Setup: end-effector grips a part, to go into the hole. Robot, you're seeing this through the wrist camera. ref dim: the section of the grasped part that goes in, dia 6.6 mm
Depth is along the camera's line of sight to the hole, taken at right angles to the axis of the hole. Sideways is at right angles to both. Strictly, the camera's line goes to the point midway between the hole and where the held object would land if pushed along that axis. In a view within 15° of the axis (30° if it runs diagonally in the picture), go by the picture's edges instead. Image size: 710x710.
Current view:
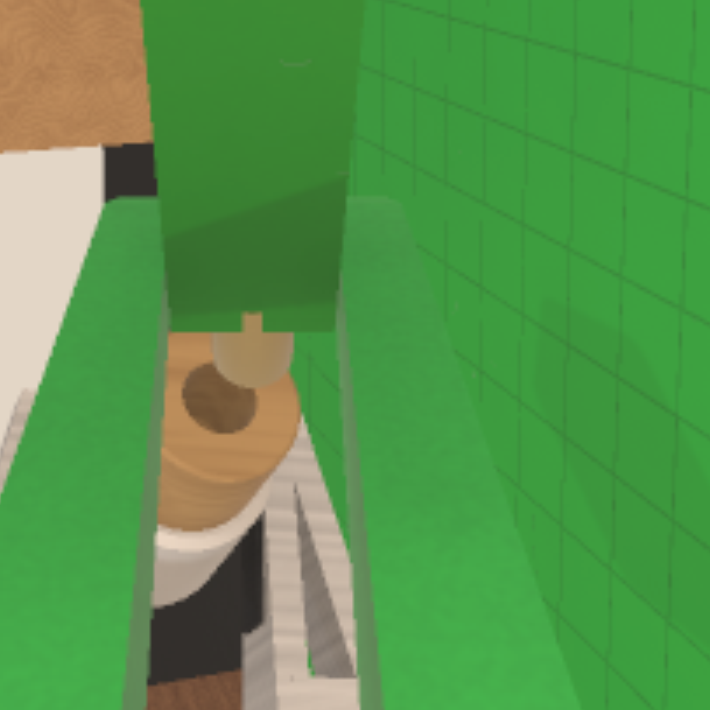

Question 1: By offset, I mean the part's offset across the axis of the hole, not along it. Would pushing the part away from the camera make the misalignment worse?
No
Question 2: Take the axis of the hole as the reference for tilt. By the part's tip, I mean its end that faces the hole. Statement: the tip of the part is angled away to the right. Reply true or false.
true
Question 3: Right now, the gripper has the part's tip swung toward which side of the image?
Right
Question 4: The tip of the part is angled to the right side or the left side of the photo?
It is angled to the right side.
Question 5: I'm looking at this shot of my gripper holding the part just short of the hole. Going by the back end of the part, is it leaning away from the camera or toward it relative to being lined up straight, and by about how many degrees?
Toward the camera, 10.2°
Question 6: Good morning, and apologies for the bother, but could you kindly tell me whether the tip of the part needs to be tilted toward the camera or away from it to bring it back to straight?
Toward
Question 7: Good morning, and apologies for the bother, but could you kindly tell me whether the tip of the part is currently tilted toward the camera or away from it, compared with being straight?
Away
